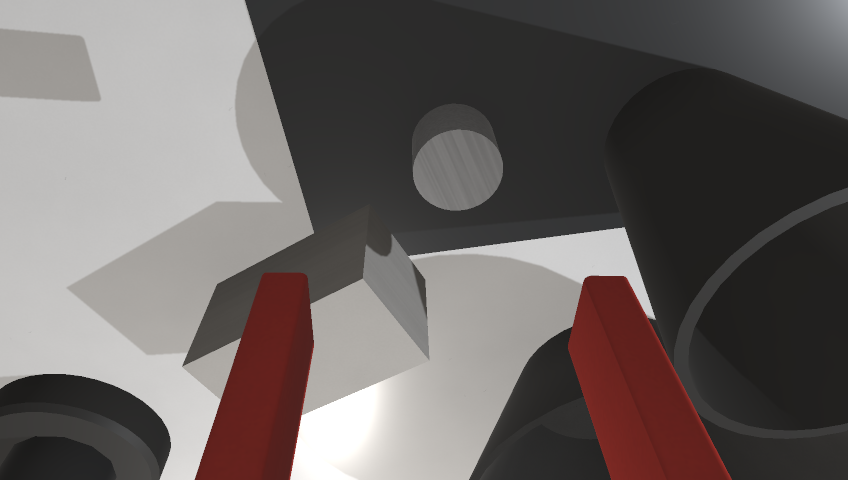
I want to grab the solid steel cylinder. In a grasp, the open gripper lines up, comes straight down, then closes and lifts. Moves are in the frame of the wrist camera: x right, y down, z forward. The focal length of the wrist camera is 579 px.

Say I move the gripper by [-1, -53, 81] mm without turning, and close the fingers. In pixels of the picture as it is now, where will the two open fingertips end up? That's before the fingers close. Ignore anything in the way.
[354, 121] and [507, 124]

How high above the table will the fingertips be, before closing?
18 mm

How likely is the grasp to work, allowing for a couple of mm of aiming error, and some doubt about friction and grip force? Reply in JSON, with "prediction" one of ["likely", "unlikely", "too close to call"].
{"prediction": "unlikely"}
